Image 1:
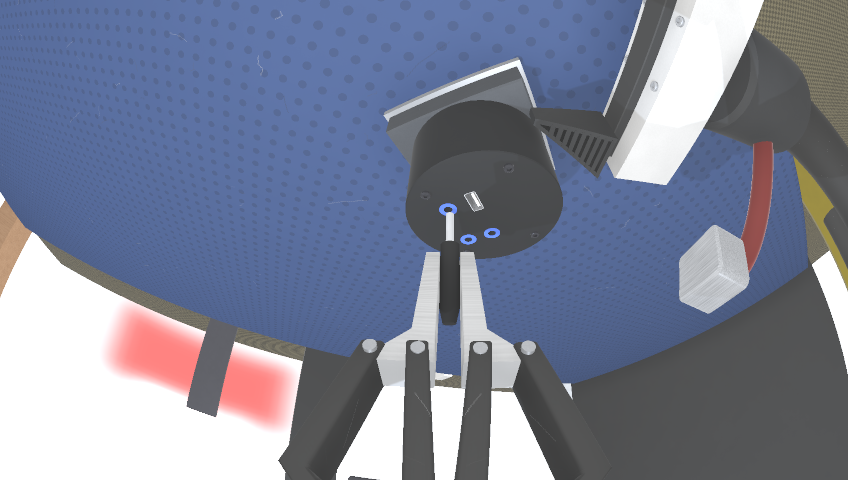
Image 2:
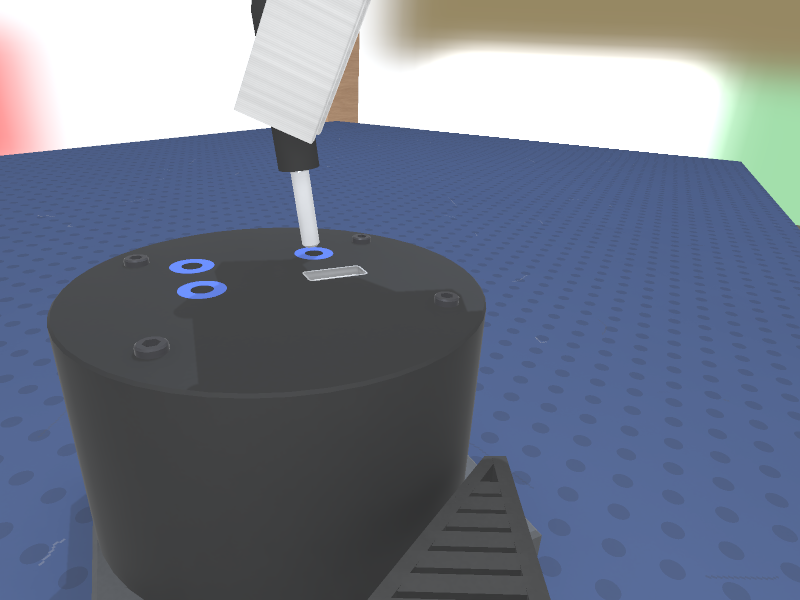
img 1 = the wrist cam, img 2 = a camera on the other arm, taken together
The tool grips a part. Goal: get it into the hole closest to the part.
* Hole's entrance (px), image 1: [448, 209]
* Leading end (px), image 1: [449, 213]
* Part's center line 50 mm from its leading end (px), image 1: [449, 311]
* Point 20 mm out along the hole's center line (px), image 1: [447, 241]
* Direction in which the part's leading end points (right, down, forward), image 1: [0.04, -0.87, 0.49]
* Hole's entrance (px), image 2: [313, 253]
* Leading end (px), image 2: [311, 245]
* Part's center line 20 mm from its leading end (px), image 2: [297, 158]
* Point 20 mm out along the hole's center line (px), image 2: [312, 167]
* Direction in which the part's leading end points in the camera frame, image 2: [0.08, 0.91, 0.40]
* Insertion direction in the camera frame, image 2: [-0.05, 0.92, 0.40]
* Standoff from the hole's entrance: 2 mm
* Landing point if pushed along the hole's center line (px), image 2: [311, 254]
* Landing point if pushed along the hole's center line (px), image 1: [449, 210]

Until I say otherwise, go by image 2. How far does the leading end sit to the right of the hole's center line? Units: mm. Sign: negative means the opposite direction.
-1

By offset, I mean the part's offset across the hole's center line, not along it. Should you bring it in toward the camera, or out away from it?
Out away from it

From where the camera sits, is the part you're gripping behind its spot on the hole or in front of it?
In front

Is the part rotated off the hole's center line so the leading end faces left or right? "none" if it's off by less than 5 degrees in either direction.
Right

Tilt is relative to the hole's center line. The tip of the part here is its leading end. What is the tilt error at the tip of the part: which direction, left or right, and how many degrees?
Right, 7.6°
